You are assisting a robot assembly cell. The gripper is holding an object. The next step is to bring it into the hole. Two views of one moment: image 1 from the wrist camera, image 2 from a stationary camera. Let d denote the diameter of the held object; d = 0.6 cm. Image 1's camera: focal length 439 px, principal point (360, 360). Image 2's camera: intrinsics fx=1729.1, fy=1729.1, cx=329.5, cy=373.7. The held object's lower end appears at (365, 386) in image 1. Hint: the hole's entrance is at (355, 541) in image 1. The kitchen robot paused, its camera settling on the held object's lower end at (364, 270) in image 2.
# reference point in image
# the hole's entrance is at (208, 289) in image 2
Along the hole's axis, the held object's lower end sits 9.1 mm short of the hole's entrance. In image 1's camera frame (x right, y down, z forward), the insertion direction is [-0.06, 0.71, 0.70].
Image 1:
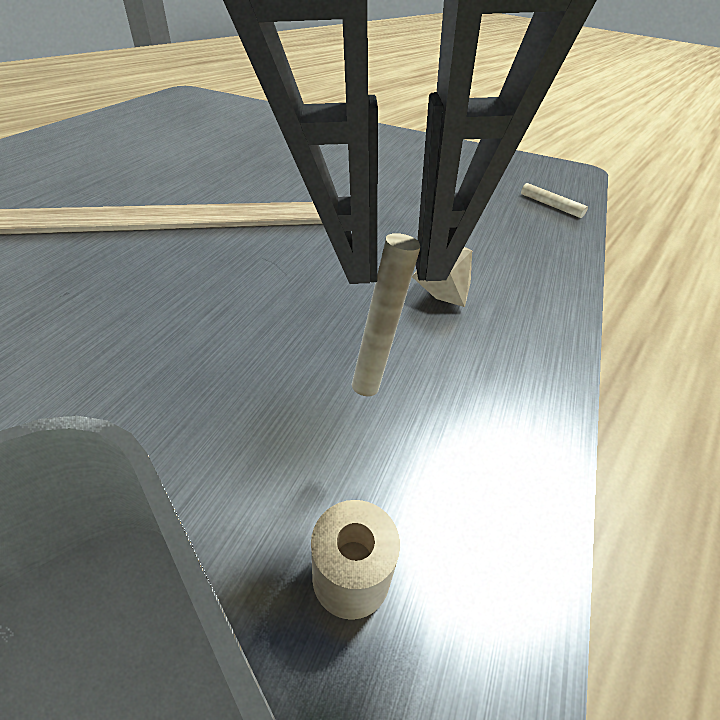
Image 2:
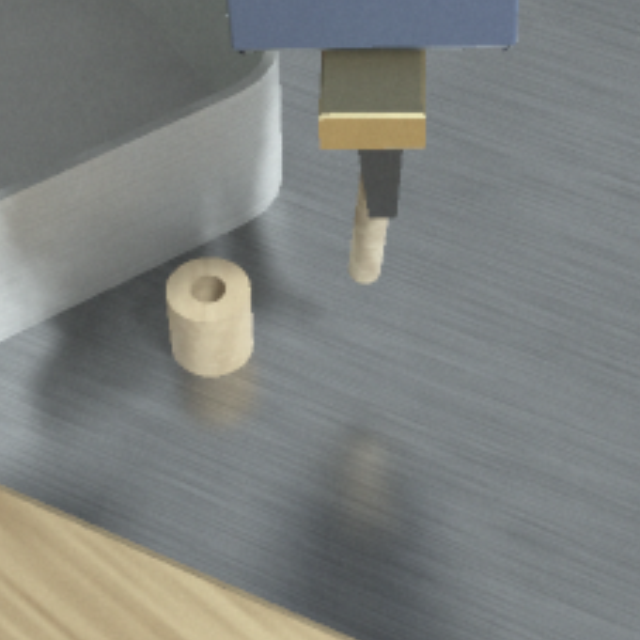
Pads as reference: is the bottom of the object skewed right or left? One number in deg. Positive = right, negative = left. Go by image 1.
-12
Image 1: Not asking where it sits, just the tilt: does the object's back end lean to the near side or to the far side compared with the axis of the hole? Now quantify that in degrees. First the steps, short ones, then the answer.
If it were straight, the object would be seen about 42° from end-on
It's seen about 47° from end-on
Its back end leans 47 - 42 = 5° to the far side, so its bottom points to the near side
Final answer: 5° to the far side
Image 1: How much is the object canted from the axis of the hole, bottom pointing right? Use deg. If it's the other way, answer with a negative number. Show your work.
Bottom at (365, 386)
30 mm back along its center line: (397, 264)
If it were straight, that would be at (377, 267)
The difference has a component of 19.8 px right
At about 5.81 px/mm, that's 19.8 / 5.81 = 3.4 mm
Its back end leans asin(3.4 / 30) = 7° that way, so its bottom points left
Final answer: -7
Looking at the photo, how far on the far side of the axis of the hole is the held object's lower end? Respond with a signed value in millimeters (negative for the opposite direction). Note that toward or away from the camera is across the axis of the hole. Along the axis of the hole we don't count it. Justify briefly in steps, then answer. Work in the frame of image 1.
Image 1: bottom at (365, 386), hole at (355, 541)
Image 2: bottom at (364, 270), hole at (208, 289)
Let g be the gap along the axis, d the offset away from image 1's camera, and s the offset to the right in image 1
s ≈ -1.5 mm
In image 1 it looks 31.2 mm out along the axis: 0.4 g + 0.92 d + 0.02 s = 31.2
In image 2 it looks 1.2 mm out along the axis: 0.65 g - 0.19 d - 0.74 s = 1.2
Solving: g = 8.9 mm, d = 30.1 mm
Final answer: 30.1
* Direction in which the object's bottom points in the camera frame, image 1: [-0.18, 0.75, 0.64]
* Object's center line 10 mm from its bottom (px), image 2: (368, 239)
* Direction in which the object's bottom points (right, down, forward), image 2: [-0.06, 0.51, 0.86]
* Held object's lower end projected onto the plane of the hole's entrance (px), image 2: (363, 301)
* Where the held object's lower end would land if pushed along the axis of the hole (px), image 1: (362, 412)
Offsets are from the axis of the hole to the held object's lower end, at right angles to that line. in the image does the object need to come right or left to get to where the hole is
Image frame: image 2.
left
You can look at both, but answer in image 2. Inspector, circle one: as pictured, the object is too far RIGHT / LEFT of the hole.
Right
